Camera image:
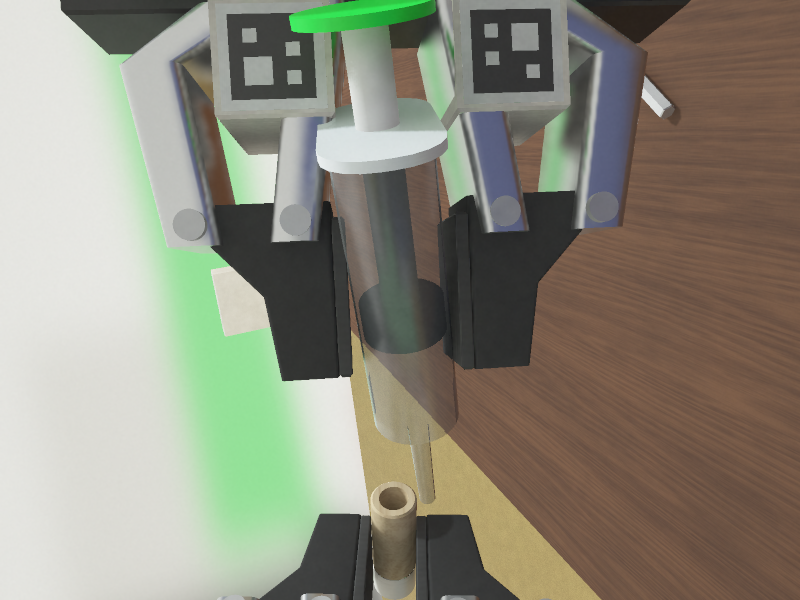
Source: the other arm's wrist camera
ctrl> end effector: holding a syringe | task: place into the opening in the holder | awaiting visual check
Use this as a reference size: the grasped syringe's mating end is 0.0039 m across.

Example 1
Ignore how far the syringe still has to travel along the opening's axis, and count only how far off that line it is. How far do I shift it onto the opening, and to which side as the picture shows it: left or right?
6.8 mm to the left
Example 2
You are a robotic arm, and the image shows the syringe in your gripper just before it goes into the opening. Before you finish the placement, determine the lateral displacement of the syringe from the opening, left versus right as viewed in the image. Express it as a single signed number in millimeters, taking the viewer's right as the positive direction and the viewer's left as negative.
+6.8 mm
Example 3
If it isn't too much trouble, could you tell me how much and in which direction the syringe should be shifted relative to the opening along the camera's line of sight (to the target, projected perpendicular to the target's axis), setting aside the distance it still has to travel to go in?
1.2 mm away from the camera
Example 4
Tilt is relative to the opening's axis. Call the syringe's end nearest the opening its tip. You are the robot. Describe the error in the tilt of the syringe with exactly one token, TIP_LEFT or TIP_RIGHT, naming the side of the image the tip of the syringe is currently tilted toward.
TIP_RIGHT
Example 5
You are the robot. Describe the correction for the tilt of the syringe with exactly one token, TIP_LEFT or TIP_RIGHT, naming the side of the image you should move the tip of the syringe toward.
TIP_LEFT
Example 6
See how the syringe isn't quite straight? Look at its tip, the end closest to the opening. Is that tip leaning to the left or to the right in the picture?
Right
